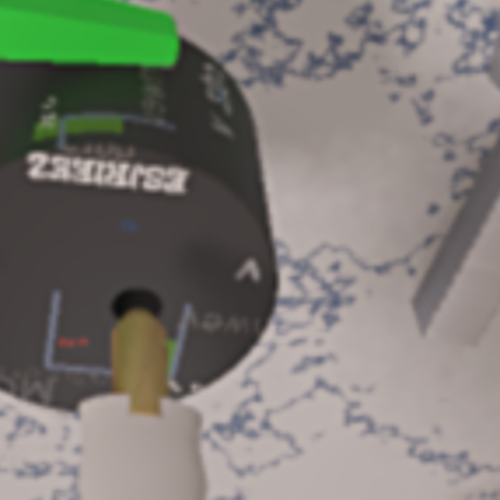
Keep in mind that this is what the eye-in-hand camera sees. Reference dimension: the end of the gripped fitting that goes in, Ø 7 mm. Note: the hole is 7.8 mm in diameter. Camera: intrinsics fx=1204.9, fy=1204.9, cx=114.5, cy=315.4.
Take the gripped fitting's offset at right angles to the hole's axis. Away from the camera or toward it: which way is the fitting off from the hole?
toward
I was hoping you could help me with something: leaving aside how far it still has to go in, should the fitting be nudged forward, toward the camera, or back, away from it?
back
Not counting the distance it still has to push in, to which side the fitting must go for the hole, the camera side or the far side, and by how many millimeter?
To the far side, 21 mm.
